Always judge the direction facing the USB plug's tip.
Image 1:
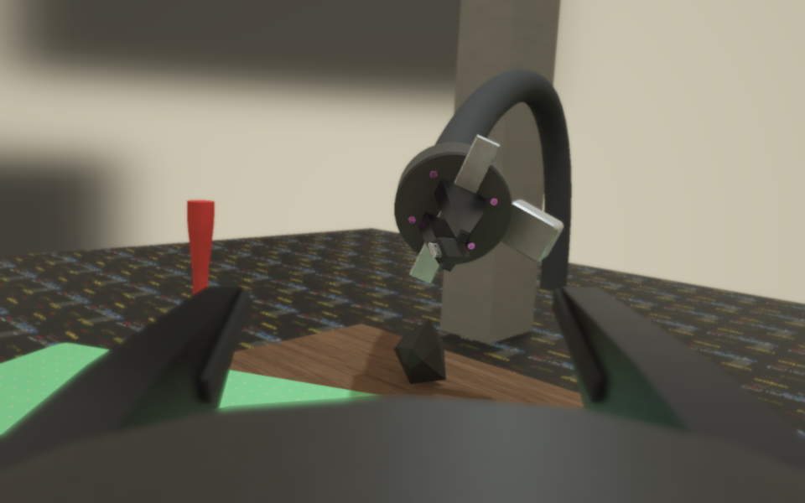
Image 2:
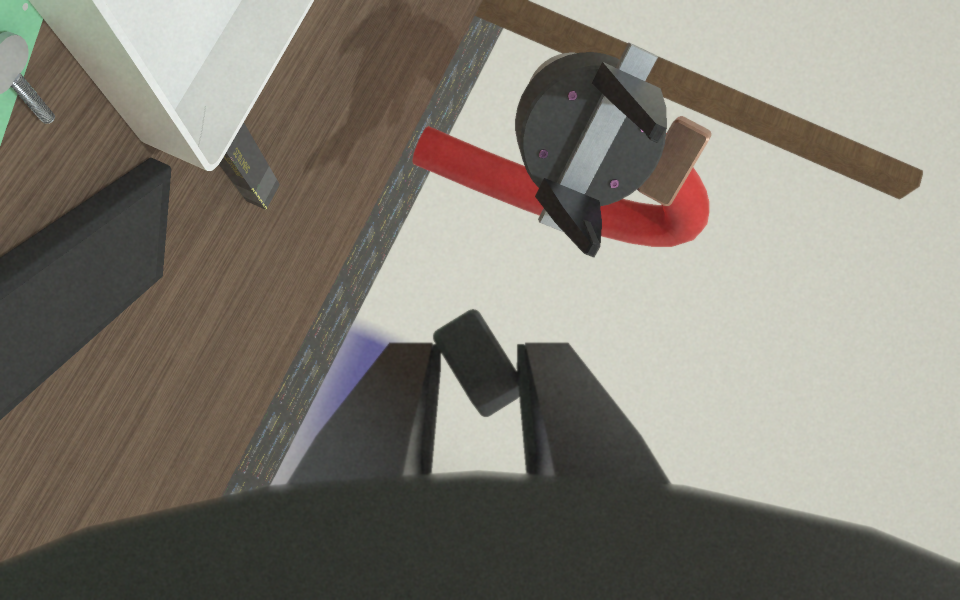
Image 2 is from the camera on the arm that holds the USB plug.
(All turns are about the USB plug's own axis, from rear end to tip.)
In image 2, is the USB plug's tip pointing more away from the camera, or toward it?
away
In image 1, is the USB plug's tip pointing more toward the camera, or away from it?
toward
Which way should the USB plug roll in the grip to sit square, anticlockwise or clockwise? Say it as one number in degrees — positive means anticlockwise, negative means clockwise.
32
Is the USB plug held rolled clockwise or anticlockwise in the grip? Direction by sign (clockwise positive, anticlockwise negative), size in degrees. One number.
32
